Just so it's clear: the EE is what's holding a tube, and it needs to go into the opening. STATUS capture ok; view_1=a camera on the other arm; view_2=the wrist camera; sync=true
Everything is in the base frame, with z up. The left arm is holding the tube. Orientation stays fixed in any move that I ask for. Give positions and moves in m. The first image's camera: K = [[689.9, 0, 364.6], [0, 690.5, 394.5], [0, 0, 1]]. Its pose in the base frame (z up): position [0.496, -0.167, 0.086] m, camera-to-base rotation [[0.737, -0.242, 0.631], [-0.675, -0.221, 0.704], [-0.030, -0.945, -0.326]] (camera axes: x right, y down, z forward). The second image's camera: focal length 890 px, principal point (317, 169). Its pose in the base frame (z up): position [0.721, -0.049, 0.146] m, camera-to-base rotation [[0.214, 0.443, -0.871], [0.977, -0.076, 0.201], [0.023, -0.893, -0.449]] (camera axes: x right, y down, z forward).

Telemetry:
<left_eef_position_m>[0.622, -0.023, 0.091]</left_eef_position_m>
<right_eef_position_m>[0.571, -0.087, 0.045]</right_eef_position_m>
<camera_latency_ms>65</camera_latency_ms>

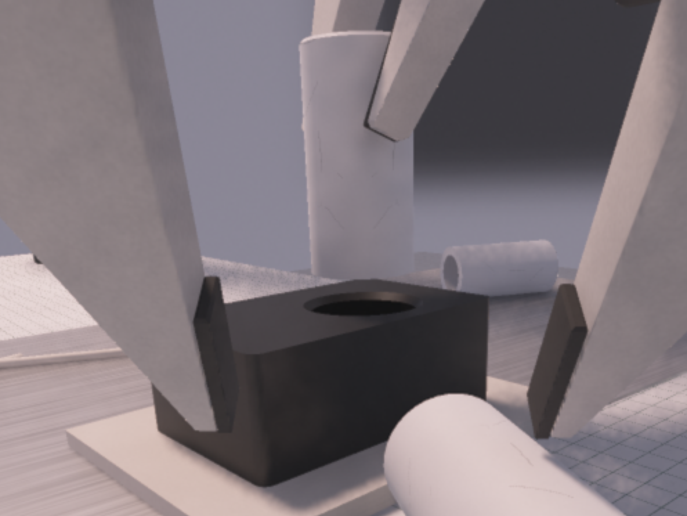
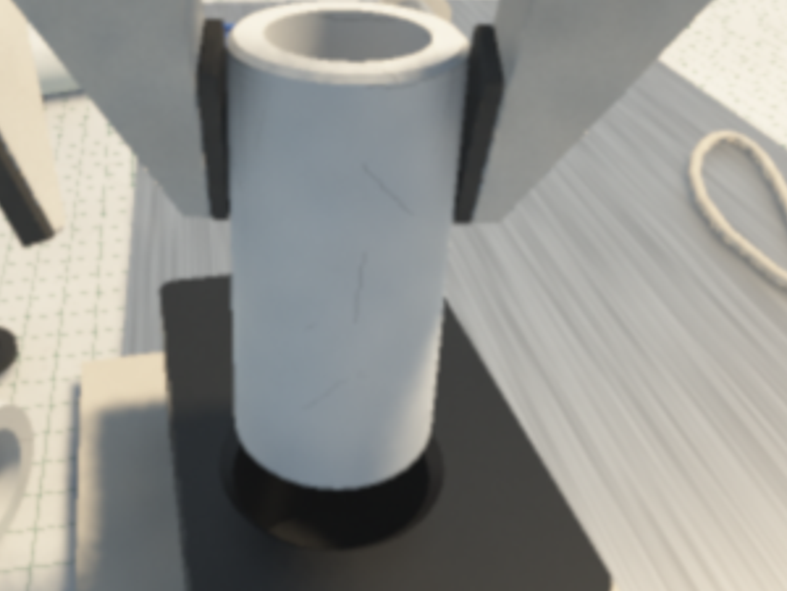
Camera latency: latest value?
65 ms
